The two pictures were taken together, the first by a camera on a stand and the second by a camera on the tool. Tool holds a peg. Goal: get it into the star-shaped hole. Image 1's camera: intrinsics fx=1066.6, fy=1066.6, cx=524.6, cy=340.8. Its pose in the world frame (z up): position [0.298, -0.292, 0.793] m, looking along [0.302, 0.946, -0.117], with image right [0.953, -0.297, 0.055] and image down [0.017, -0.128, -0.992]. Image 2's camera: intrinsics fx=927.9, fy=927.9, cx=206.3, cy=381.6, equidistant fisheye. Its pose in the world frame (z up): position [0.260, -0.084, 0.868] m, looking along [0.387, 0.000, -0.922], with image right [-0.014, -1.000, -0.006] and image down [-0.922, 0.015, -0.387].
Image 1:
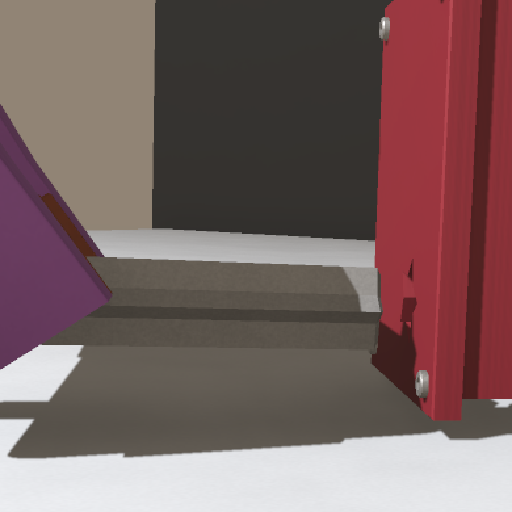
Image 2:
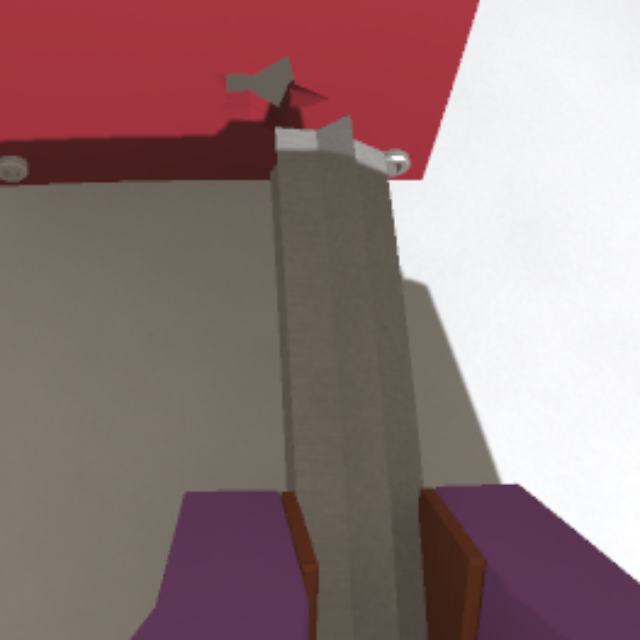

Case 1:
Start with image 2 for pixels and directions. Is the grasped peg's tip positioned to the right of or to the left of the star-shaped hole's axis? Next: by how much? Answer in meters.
Right, 0.0070 m
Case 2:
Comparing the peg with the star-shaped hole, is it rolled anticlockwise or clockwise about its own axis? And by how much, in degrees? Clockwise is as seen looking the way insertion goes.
Clockwise, 1°
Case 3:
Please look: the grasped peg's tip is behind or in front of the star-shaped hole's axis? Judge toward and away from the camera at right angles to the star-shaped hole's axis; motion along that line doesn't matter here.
Behind
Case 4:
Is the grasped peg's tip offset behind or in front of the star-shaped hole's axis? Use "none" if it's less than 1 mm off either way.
Behind
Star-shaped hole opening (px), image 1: (408, 299)
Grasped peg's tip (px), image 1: (377, 307)
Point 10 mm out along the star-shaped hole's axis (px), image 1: (355, 297)
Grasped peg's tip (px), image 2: (322, 146)
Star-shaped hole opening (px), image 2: (263, 98)
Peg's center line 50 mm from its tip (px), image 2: (354, 542)
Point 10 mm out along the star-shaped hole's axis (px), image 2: (267, 159)
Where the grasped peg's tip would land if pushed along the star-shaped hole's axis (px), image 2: (318, 103)
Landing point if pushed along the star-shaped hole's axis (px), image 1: (415, 308)
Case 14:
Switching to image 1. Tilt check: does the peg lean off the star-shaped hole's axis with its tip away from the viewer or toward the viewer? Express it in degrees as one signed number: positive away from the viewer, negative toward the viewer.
0
